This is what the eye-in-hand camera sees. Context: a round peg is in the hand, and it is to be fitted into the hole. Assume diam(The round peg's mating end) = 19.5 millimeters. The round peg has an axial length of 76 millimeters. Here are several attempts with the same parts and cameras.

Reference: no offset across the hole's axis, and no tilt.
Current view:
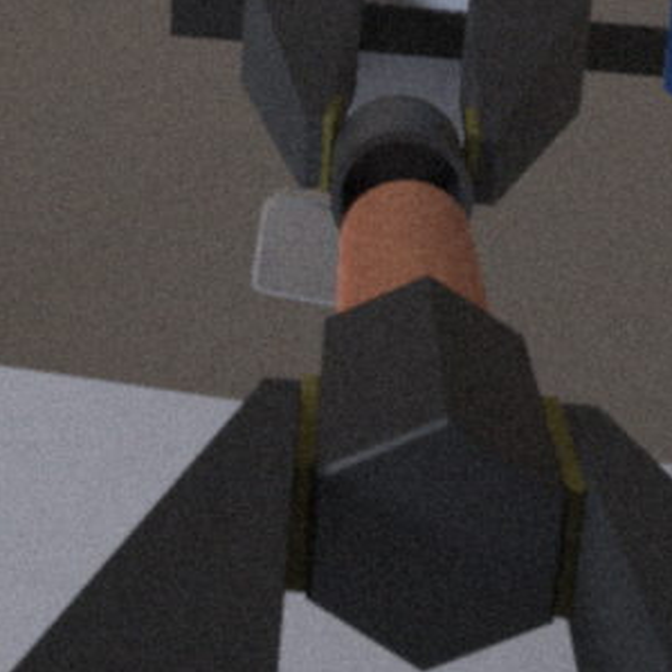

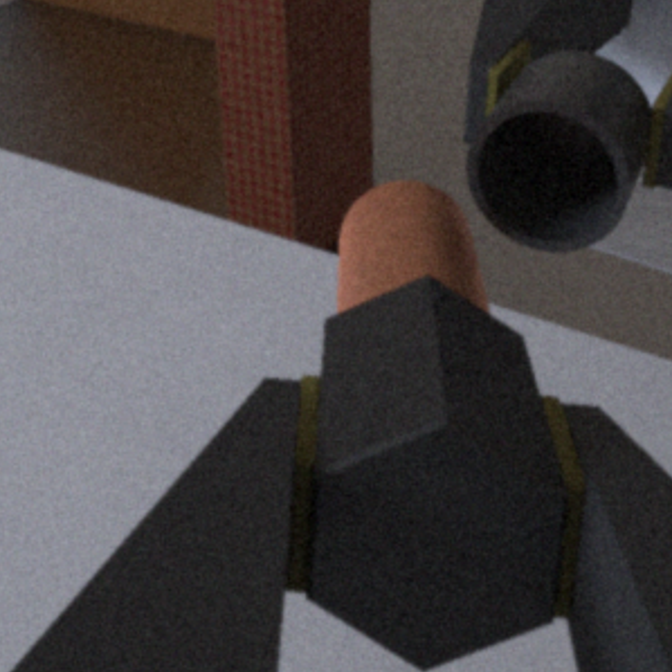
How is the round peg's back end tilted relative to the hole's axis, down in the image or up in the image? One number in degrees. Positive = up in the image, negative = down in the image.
6
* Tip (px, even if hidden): (405, 238)
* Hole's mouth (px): (545, 177)
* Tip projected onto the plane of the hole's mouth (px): (411, 229)

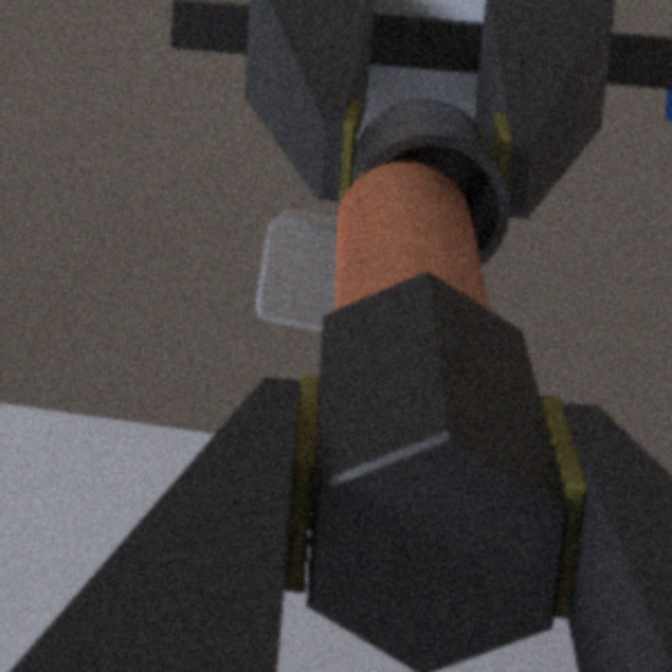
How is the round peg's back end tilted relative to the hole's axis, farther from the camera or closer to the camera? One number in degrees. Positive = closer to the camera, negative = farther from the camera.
-5
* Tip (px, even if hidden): (402, 218)
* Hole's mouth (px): (431, 209)
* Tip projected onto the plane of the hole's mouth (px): (402, 215)

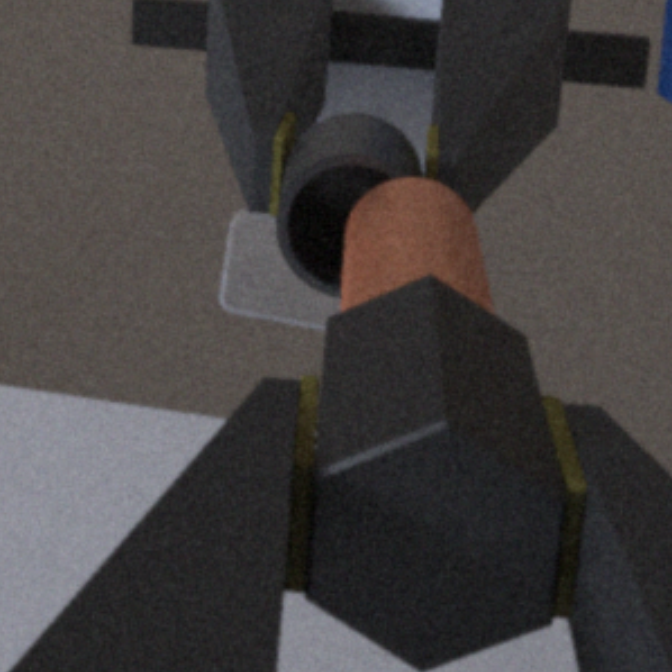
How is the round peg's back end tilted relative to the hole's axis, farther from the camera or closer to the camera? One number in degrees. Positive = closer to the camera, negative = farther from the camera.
-1
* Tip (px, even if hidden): (411, 235)
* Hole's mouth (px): (352, 227)
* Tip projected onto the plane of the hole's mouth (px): (410, 229)

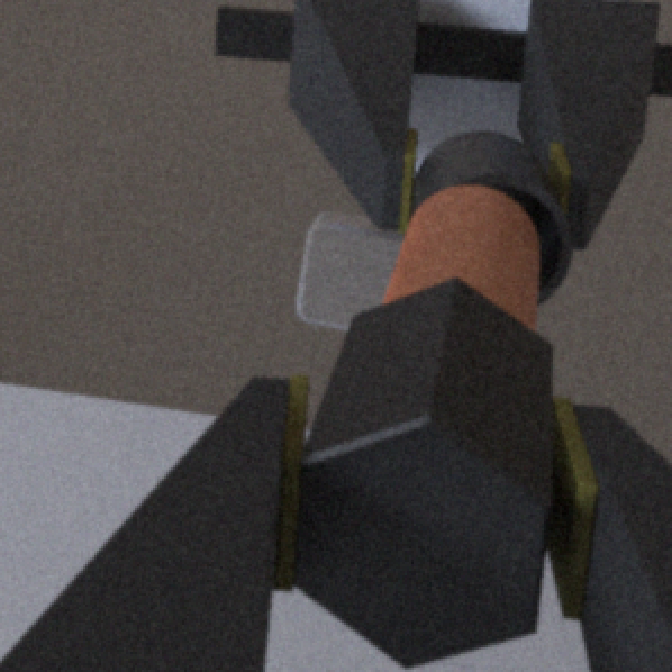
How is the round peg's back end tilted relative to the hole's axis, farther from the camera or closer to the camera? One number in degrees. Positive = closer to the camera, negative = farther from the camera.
3
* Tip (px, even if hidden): (472, 243)
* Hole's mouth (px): (494, 247)
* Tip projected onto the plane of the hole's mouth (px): (470, 233)

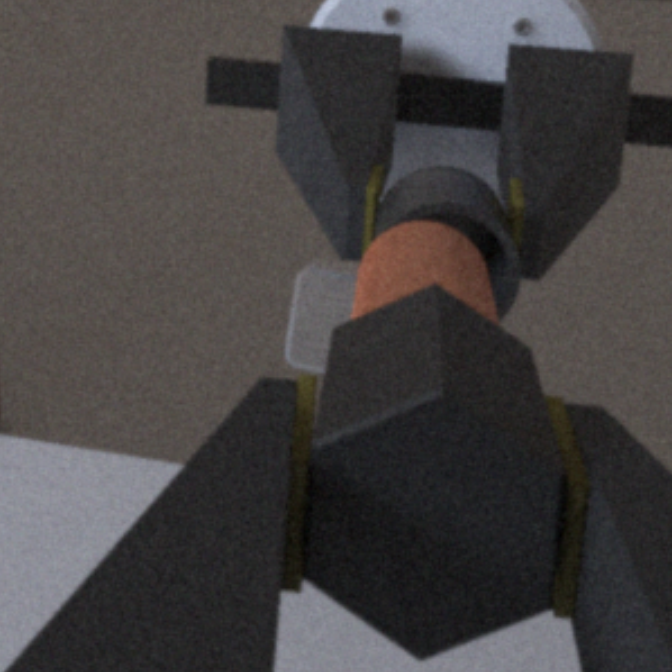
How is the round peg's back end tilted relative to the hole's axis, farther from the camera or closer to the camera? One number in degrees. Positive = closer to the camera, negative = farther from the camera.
4
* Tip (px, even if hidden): (422, 281)
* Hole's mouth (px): (447, 273)
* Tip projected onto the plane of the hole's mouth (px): (420, 254)

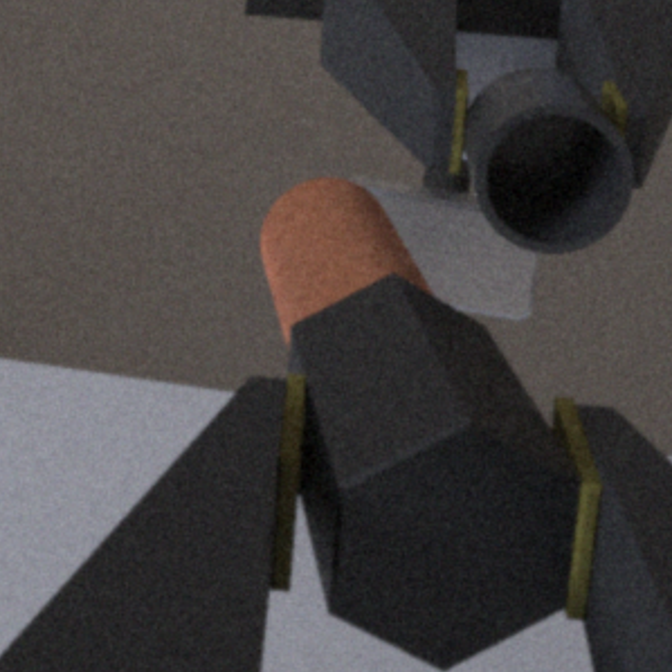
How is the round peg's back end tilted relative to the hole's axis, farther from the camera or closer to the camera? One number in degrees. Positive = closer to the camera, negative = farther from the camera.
-3
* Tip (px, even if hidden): (323, 235)
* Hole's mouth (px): (554, 180)
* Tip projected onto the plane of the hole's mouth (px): (324, 228)

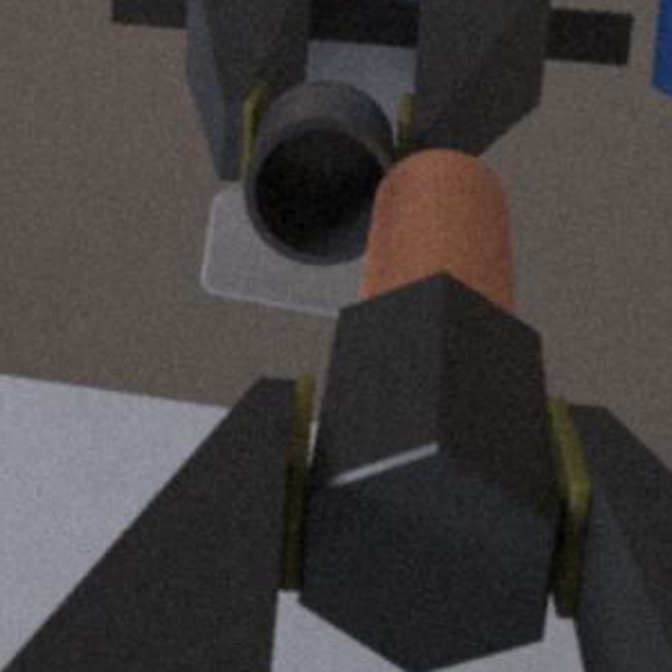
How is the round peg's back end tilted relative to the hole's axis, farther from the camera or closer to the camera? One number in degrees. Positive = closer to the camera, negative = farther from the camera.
-5
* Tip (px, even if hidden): (441, 205)
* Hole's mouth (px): (320, 193)
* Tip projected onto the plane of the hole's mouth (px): (441, 202)
